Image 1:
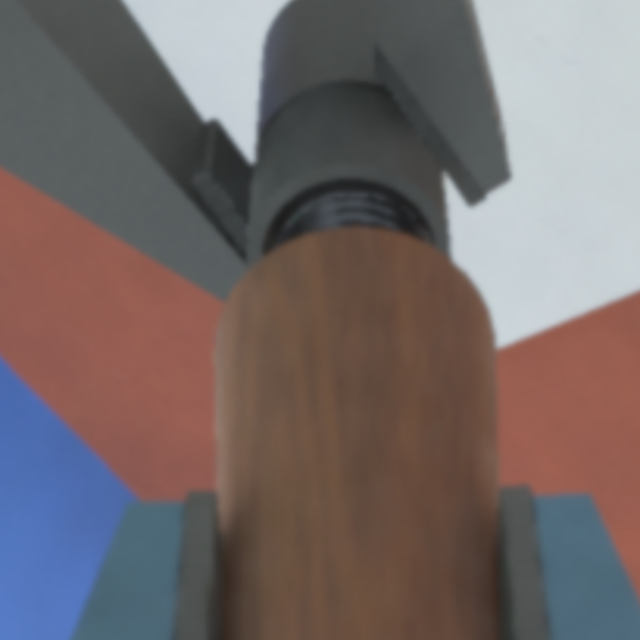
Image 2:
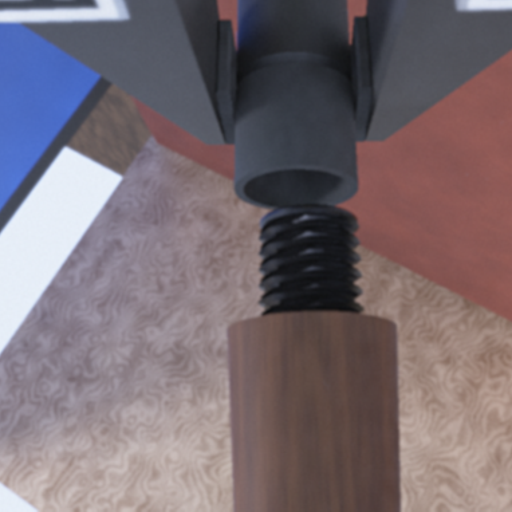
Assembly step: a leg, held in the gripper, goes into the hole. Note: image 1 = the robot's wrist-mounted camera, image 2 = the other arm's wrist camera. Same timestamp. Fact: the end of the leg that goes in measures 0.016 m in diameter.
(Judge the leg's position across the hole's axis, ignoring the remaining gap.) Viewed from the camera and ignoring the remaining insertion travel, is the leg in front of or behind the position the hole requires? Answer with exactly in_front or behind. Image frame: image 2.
in_front
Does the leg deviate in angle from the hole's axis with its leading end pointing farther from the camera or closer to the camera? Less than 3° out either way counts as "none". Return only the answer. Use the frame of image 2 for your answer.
none
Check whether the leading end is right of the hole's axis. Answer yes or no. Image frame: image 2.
Yes
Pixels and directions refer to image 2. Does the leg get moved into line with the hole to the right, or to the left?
left
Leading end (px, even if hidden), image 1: [353, 262]
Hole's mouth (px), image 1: [349, 258]
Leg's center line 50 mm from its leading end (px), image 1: [360, 581]
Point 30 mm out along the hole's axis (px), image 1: [351, 423]
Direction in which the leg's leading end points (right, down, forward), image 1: [0.00, -0.60, 0.80]
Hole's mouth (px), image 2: [296, 190]
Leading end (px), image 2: [308, 220]
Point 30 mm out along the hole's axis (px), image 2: [300, 382]
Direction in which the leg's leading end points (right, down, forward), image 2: [-0.01, -0.91, 0.42]
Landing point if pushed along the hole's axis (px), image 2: [307, 185]
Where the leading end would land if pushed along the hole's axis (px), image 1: [353, 233]
